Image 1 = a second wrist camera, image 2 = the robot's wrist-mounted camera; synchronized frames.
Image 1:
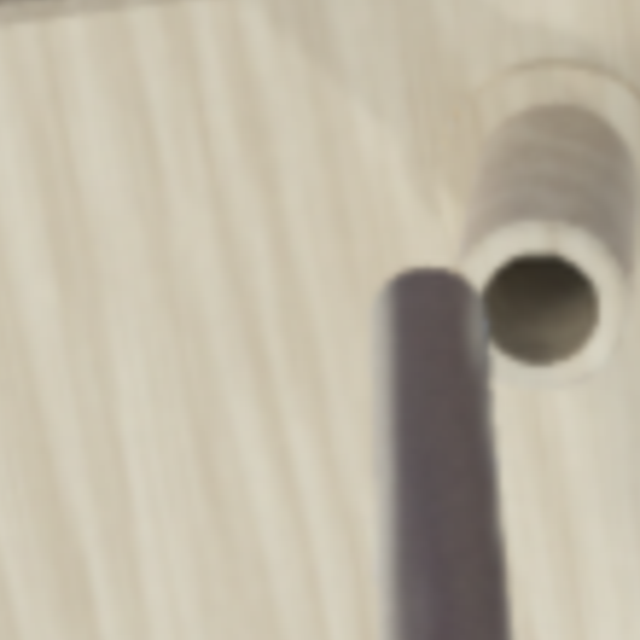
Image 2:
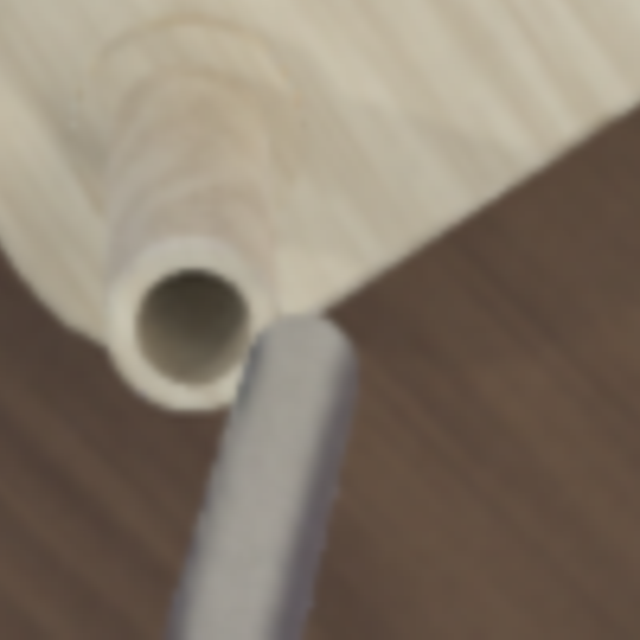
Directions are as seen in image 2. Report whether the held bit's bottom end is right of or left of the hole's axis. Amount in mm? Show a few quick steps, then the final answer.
Leading end at (304, 368), hole at (193, 327)
Gap along the axis ≈ 5.4 mm
Pushed straight in, it lands at (299, 313)
Its miss has a component of 106.6 px right
Scale that way ≈ 19.83 px/mm
Offset = 106.6 / 19.83 = 5.4 mm
Final answer: right, 5.4 mm

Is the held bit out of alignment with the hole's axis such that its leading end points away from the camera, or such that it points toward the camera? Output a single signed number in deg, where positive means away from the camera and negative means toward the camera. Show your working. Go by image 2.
If it were straight, the held bit would be seen about 27° from end-on
It's seen about 22° from end-on
Its back end leans 27 - 22 = 5° toward the camera, so its leading end points away from the camera
Final answer: 5

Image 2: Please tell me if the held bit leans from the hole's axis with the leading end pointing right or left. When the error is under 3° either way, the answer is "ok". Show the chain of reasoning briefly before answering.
Leading end at (304, 368)
20 mm back along its center line: (255, 550)
If it were straight, that would be at (323, 598)
The difference has a component of 64.8 px left
At about 22.61 px/mm, that's 64.8 / 22.61 = 2.9 mm
Its back end leans asin(2.9 / 20) = 8° that way, so its leading end points right
Final answer: right

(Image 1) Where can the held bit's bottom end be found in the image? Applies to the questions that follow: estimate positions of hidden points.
(427, 313)

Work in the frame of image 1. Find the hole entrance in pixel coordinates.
(539, 309)

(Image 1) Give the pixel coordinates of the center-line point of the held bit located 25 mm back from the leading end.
(443, 593)

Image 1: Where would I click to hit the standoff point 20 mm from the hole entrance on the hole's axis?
(521, 459)

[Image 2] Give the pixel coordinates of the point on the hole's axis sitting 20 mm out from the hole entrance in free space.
(200, 546)

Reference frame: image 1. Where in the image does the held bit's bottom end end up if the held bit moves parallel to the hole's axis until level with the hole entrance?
(435, 276)

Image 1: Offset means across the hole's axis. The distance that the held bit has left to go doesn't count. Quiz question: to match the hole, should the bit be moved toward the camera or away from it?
Away from it

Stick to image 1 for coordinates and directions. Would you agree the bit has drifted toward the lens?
Yes
